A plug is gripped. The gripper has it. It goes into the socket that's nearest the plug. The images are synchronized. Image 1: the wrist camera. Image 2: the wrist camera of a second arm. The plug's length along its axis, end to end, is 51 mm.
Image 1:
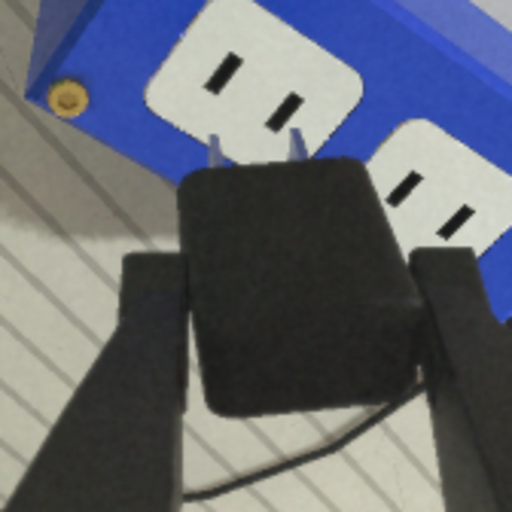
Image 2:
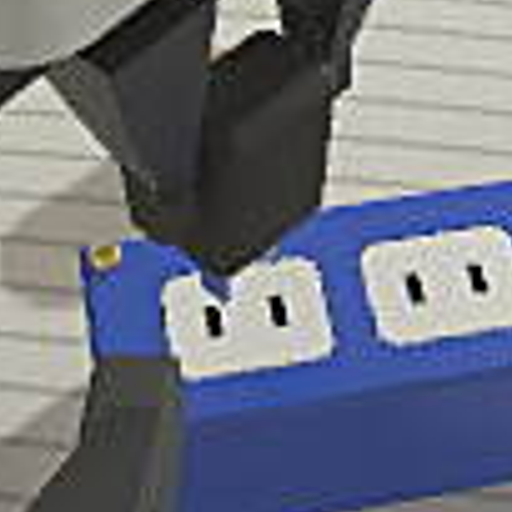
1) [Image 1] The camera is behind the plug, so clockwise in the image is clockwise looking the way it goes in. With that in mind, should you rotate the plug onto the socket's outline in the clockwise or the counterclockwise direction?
Rotate it in the clockwise direction.

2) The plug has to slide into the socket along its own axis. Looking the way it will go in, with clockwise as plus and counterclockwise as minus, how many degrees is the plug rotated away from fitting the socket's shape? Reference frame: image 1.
-37°

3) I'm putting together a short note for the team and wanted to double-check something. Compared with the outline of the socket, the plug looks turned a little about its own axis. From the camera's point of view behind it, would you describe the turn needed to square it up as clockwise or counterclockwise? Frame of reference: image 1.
Clockwise

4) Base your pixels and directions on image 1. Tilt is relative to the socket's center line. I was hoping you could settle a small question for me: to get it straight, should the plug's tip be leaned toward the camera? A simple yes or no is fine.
No

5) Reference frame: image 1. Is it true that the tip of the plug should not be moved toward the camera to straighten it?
Yes

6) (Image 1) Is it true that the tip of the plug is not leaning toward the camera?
No

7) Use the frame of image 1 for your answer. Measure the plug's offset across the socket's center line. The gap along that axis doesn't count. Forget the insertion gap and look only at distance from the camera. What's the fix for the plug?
Move it toward the camera.

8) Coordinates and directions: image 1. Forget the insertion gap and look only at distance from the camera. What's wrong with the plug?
Too far from the camera.

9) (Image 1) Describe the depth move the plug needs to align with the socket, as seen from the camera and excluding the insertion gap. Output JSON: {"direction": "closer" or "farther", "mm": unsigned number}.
{"direction": "closer", "mm": 0.9}

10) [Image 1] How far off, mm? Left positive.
1.7 mm

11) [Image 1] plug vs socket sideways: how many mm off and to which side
1.7 mm, left

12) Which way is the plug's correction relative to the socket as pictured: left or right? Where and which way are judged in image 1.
Right

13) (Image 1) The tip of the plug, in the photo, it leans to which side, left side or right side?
left
